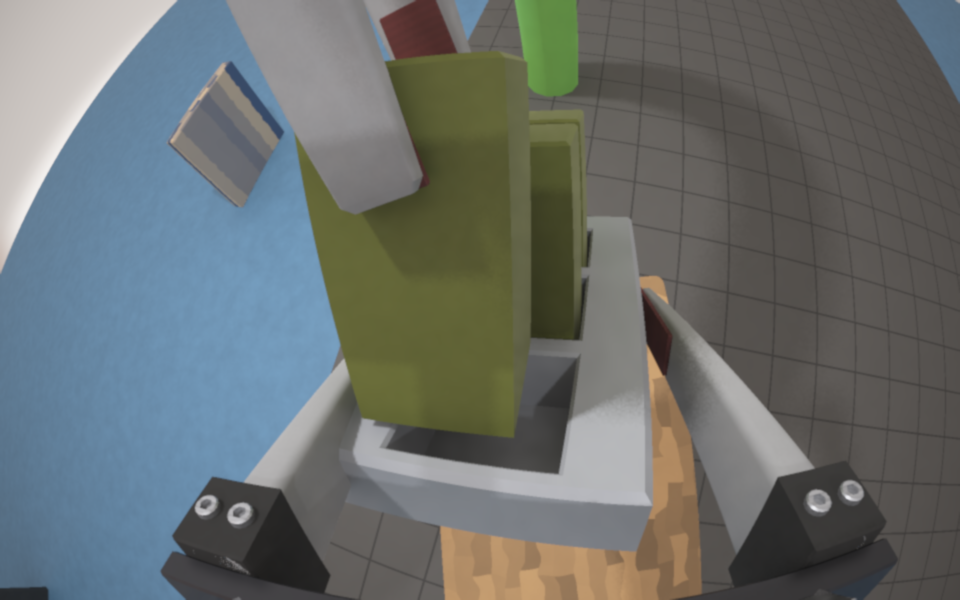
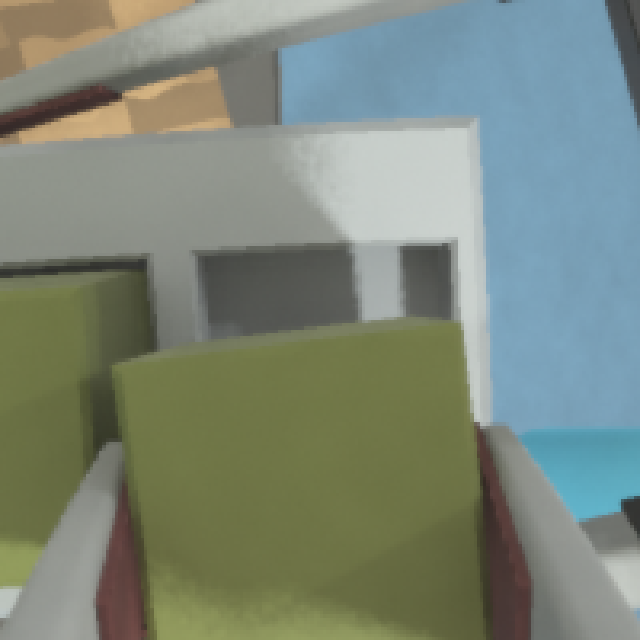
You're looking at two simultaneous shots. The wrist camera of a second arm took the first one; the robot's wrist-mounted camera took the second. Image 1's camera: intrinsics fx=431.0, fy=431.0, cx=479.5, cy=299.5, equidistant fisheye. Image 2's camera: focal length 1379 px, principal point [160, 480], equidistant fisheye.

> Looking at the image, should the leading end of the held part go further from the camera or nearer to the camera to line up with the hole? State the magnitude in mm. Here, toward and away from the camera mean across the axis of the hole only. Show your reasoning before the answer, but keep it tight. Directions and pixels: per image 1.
Tip at [453, 381], hole at [489, 398]
Gap along the axis ≈ 1.2 mm
Pushed straight in, it lands at [454, 384]
Its miss has a component of 18.9 px further from the camera
Scale that way ≈ 2.57 px/mm
Offset = 18.9 / 2.57 = 7.4 mm
Final answer: 7.4 mm nearer

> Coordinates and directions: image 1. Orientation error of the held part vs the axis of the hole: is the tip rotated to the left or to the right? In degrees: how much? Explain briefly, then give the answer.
Tip at [453, 381]
50 mm back along its center line: [433, 193]
If it were straight, that would be at [420, 194]
The difference has a component of 13.0 px to the right
At about 4.86 px/mm, that's 13.0 / 4.86 = 2.7 mm
Its back end leans asin(2.7 / 50) = 3° that way, so its tip points to the left
Final answer: 3° left

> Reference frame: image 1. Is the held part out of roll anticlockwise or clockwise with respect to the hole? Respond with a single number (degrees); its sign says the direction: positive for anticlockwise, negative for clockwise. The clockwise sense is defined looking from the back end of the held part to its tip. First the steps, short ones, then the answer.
Across its tip, its midline runs from [392, 374] to [519, 386]
Matched to the hole, that would run from [394, 372] to [518, 390]
So it's rolled about 4° anticlockwise
Final answer: 4

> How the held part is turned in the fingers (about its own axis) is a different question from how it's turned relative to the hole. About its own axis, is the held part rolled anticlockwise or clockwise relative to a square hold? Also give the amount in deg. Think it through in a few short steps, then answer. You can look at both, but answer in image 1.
Across its tip, its midline runs from [392, 374] to [519, 386]
Square in the fingers, that would run from [394, 372] to [518, 390]
So it's rolled about 4° anticlockwise
Final answer: 4° anticlockwise

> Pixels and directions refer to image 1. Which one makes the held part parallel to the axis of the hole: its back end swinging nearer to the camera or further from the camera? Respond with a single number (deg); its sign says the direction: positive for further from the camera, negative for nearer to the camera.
1
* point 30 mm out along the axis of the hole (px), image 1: [475, 293]
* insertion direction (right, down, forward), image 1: [0.11, 0.86, 0.50]
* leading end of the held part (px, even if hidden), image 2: [310, 444]
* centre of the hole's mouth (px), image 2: [330, 376]
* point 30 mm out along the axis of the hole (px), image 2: [335, 399]
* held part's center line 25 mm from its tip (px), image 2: [309, 462]
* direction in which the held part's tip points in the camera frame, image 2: [0.11, -0.13, 0.99]
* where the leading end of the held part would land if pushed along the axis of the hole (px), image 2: [310, 443]
